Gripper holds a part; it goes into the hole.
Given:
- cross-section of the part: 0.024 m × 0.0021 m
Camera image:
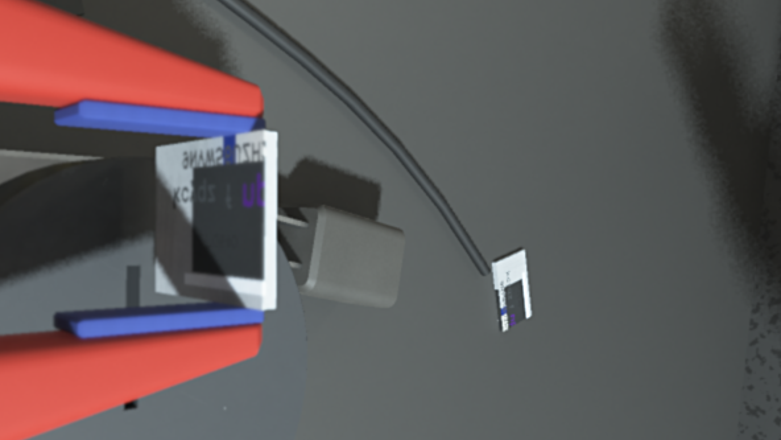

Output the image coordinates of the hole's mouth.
(132, 337)
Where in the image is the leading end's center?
(161, 219)
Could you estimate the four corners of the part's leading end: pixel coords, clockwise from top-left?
(156, 147), (167, 147), (166, 290), (154, 291)
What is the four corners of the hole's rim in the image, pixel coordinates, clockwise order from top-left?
(126, 265), (140, 265), (137, 408), (123, 410)
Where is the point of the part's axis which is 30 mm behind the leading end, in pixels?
(262, 220)
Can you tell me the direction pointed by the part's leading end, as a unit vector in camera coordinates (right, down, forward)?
[-0.60, -0.01, 0.80]
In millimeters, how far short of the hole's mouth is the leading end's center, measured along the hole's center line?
5.2 mm
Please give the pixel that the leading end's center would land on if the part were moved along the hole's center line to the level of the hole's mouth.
(144, 218)
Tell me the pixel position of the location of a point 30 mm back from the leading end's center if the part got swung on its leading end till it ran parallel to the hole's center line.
(280, 222)
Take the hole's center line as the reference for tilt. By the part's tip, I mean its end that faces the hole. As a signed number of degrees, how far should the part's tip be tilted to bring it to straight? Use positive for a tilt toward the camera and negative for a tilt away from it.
+5.9°
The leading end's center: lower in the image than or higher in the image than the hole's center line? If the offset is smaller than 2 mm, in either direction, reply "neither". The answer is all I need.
higher
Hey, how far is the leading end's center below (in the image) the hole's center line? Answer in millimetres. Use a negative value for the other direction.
-20.3
